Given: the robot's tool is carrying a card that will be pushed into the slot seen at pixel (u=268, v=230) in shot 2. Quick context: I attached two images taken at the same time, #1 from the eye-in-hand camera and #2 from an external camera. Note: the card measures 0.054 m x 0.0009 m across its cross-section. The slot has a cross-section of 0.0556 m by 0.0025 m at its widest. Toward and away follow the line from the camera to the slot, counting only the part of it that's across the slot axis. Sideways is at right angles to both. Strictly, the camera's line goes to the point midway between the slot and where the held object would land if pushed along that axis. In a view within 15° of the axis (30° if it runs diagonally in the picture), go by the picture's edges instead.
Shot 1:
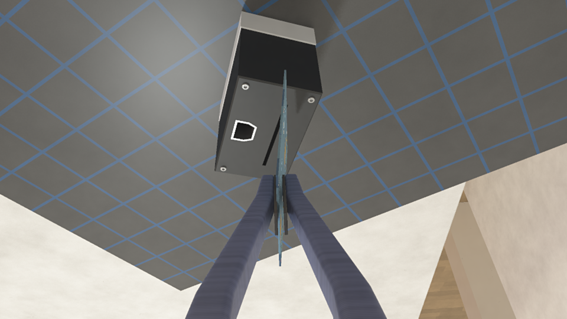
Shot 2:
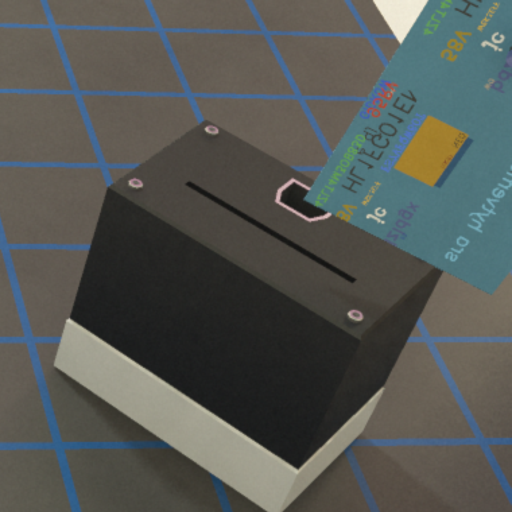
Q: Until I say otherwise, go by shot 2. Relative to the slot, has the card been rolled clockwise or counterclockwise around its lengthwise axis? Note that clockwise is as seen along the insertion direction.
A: counterclockwise
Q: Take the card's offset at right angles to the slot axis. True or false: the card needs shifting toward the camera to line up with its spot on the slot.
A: False
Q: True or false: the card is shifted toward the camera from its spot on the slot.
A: True
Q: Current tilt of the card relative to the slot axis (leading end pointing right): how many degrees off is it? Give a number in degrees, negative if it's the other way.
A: -8
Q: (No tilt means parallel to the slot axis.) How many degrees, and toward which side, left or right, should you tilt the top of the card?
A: 8 degrees, left
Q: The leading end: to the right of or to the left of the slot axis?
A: right
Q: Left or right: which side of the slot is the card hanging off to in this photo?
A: right
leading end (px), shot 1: (285, 113)
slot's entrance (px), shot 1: (274, 137)
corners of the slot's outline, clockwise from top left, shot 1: (284, 104), (288, 104), (265, 165), (262, 165)
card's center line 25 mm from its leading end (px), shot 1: (284, 139)
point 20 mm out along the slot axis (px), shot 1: (274, 159)
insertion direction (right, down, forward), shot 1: [-0.03, -0.73, 0.69]
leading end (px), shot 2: (396, 246)
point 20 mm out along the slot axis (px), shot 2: (291, 174)
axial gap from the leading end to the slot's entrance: 15.0 mm
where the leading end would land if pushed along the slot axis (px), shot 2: (376, 288)
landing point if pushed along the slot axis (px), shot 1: (285, 96)
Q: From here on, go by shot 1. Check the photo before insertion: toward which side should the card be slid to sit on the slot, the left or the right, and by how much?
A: The left, 7.6 mm
